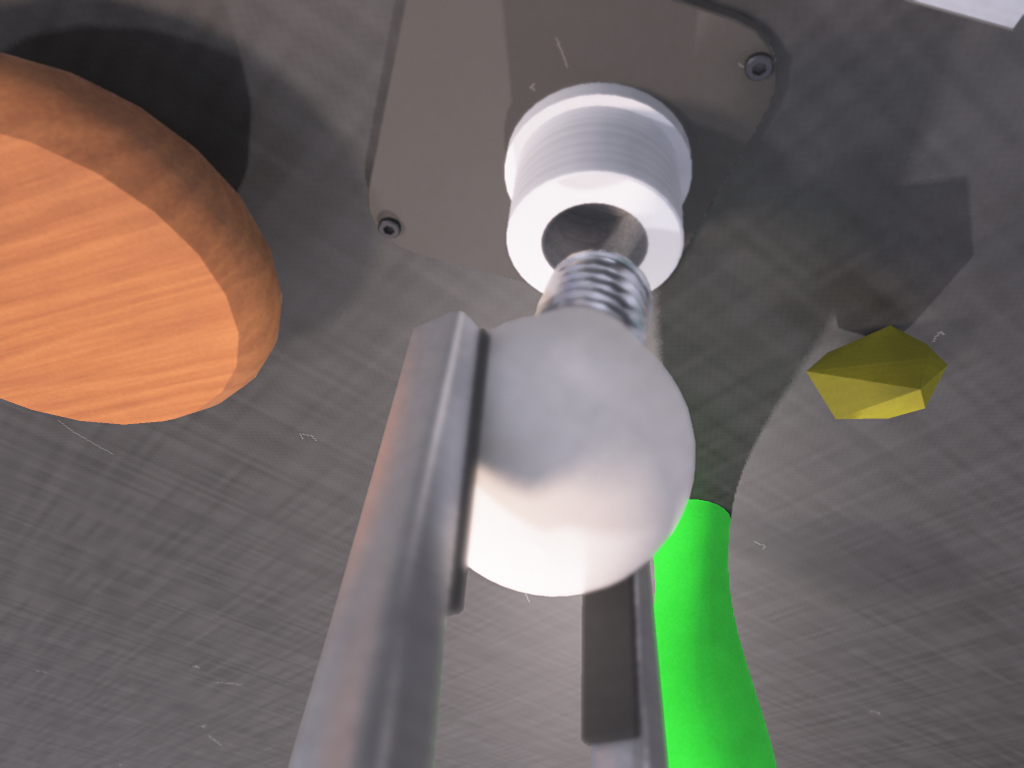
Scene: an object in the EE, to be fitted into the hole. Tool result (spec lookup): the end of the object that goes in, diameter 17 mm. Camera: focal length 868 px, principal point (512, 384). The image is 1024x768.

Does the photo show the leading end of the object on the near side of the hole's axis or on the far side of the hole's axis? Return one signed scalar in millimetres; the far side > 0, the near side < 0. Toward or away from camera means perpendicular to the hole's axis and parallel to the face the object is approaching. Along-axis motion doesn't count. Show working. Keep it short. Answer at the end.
Leading end at (599, 294), hole at (594, 245)
Gap along the axis ≈ 10.4 mm
Pushed straight in, it lands at (601, 250)
Its miss has a component of 4.8 px to the far side
Scale that way ≈ 4.65 px/mm
Offset = 4.8 / 4.65 = 1.0 mm
Answer: 1.0
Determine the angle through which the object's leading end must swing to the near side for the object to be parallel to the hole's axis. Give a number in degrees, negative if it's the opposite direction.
12
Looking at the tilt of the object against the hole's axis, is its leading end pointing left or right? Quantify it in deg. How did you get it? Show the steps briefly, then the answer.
Leading end at (599, 294)
50 mm back along its center line: (532, 526)
If it were straight, that would be at (589, 586)
The difference has a component of 57.3 px left
At about 8.61 px/mm, that's 57.3 / 8.61 = 6.7 mm
Its rear end leans asin(6.7 / 50) = 8° that way, so its leading end points right
Answer: Right, 8 degrees
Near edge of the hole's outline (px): (595, 202)
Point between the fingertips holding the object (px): (542, 423)
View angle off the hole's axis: 41 degrees
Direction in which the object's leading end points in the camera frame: [0.23, -0.60, 0.77]
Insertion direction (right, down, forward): [0.09, -0.77, 0.64]
